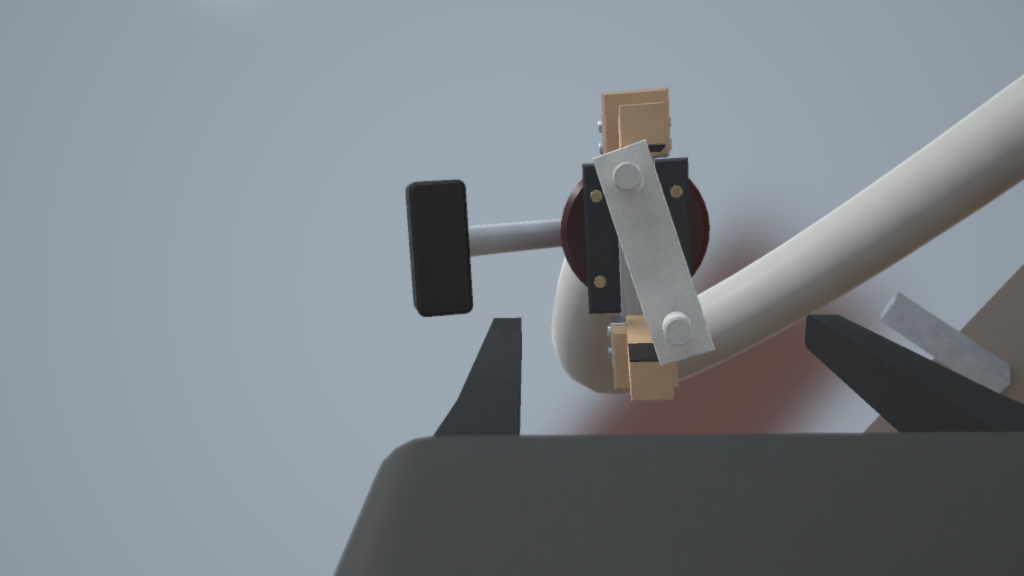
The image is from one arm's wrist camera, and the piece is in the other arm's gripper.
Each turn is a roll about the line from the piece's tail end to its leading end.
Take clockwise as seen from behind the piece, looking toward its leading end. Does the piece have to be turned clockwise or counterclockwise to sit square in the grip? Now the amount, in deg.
counterclockwise, 16°
